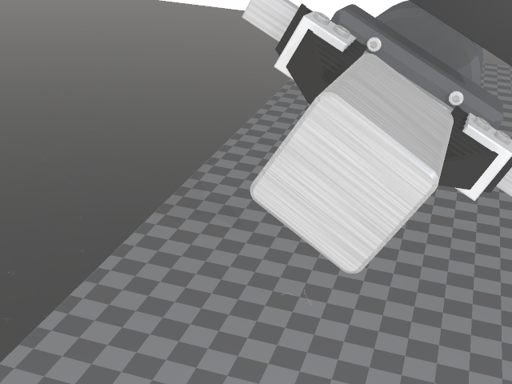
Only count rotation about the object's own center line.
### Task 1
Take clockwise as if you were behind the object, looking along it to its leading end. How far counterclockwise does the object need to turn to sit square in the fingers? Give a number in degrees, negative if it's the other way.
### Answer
-4
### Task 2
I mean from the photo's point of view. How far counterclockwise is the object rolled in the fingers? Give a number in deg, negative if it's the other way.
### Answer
-4
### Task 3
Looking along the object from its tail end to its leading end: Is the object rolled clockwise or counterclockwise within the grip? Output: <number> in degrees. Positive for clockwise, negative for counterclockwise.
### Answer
-4
